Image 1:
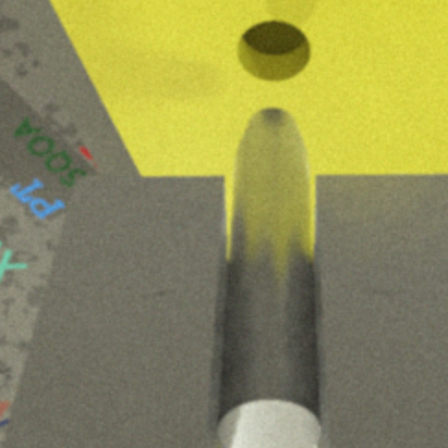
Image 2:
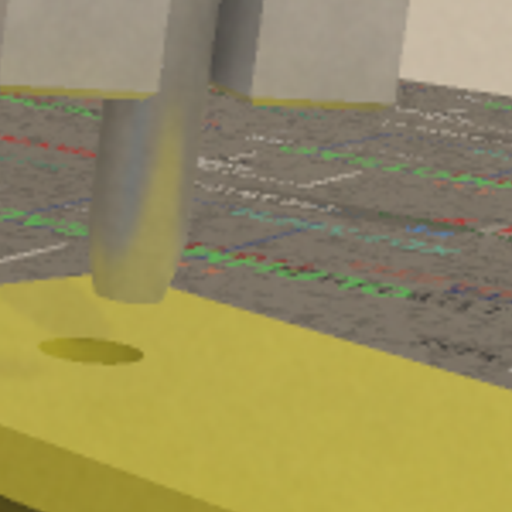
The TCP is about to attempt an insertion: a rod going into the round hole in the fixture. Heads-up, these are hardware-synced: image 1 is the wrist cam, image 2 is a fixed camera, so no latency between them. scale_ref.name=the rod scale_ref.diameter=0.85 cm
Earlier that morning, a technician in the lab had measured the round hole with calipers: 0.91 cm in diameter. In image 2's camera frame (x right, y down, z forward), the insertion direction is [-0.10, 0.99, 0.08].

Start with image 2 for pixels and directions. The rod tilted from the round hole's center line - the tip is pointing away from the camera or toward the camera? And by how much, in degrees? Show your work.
If it were straight, the rod would be seen about 78° from end-on
It's seen about 76° from end-on
Its rear end leans 78 - 76 = 2° toward the camera, so its tip points away from the camera
So: away, 2 degrees

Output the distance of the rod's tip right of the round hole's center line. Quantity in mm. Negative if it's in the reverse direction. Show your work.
Tip at (128, 295), round hole at (91, 350)
Gap along the axis ≈ 6.3 mm
Pushed straight in, it lands at (121, 369)
Its miss has a component of 31.7 px right
Scale that way ≈ 11.86 px/mm
Offset = 31.7 / 11.86 = 2.7 mm
So: 2.7

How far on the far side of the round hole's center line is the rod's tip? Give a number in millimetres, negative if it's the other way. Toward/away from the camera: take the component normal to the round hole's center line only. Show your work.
Image 2: tip at (128, 295), round hole at (91, 350)
Image 1: tip at (272, 126), round hole at (273, 51)
Let g be the gap along the axis, d the offset away from image 2's camera, and s the offset to the right in image 2
s ≈ 2.7 mm
In image 2 it looks 4.9 mm out along the axis: 0.97 g + 0.23 d = 4.9
In image 1 it looks 8.6 mm out along the axis: 0.6 g - 0.72 d + 0.34 s = 8.6
Solving: g = 6.3 mm, d = -5.4 mm
So: -5.4
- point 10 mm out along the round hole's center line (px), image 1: (271, 106)
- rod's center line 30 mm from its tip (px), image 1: (269, 379)
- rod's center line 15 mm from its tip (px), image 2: (152, 118)
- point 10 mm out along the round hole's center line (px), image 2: (102, 235)
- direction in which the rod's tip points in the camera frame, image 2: [-0.13, 0.99, 0.10]
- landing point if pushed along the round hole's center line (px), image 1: (273, 91)

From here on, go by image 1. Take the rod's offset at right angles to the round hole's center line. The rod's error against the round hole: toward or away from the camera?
Away

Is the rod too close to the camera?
No.

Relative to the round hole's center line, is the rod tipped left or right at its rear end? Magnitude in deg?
right, 1 degree
